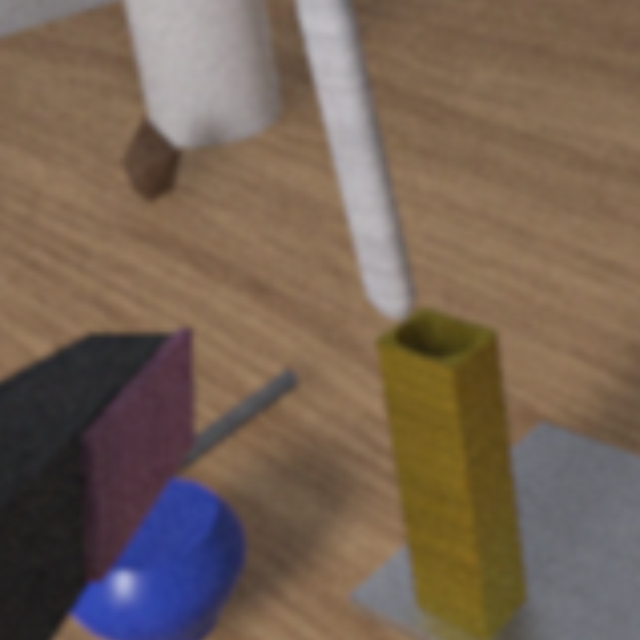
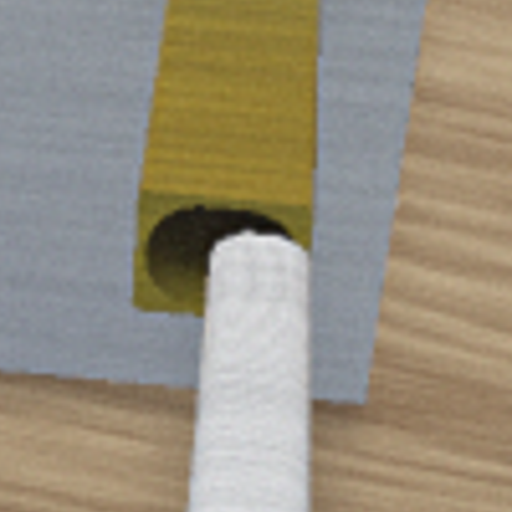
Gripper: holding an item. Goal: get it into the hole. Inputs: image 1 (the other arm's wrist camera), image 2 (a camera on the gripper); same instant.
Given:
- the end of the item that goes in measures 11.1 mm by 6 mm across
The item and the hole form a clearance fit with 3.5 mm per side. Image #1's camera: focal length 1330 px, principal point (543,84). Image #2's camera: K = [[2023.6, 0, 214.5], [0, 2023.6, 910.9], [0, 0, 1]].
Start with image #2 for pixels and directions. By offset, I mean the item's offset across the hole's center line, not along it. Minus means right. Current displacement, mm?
-4 mm

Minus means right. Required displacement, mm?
4 mm

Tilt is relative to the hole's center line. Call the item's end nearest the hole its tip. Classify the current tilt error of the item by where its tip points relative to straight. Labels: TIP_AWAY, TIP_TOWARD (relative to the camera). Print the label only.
TIP_AWAY

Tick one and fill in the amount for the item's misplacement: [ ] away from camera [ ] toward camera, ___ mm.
Toward camera, 6 mm

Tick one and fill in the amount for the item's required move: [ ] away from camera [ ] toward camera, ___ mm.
Away from camera, 6 mm
